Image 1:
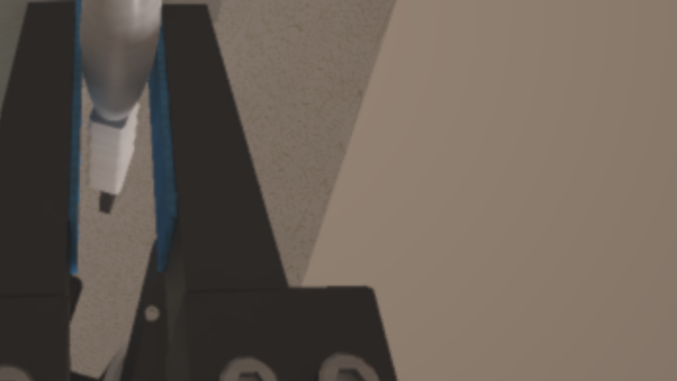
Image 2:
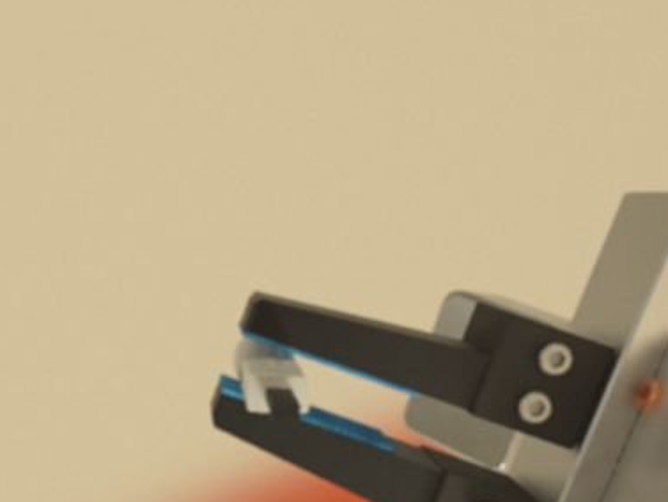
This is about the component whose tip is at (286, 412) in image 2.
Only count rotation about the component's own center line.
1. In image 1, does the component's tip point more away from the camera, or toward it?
Away
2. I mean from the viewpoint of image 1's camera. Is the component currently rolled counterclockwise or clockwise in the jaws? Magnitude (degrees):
18° clockwise
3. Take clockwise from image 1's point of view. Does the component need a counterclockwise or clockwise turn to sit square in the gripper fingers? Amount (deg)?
18° counterclockwise
